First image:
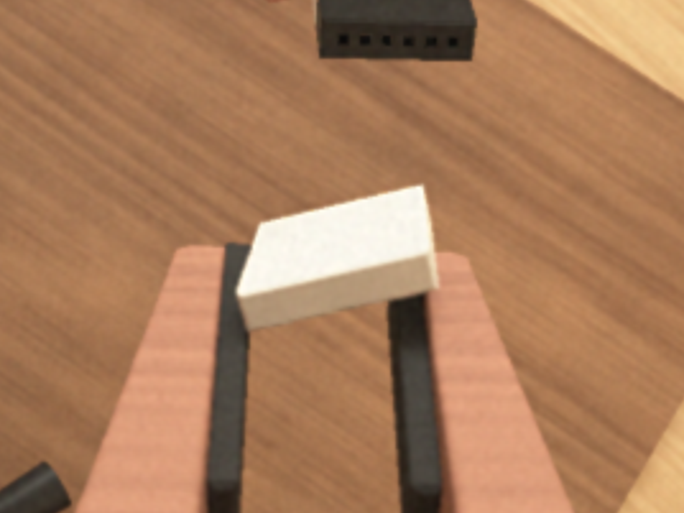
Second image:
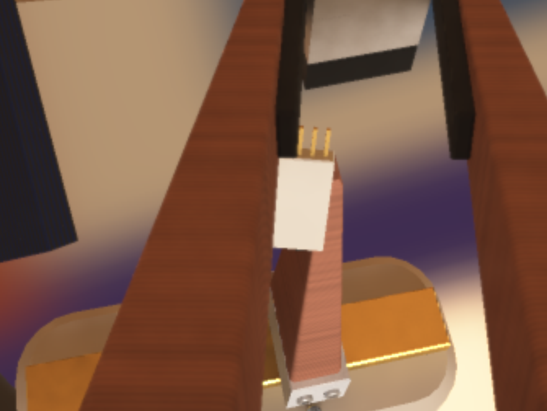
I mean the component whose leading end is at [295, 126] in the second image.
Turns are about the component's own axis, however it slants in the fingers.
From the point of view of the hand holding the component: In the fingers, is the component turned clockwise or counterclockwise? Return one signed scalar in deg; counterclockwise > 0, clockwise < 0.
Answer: +16.0
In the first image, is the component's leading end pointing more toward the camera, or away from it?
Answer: away
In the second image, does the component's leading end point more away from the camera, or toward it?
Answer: toward
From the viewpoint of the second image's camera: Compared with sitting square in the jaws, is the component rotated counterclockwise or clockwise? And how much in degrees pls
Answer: clockwise, 16.0 degrees
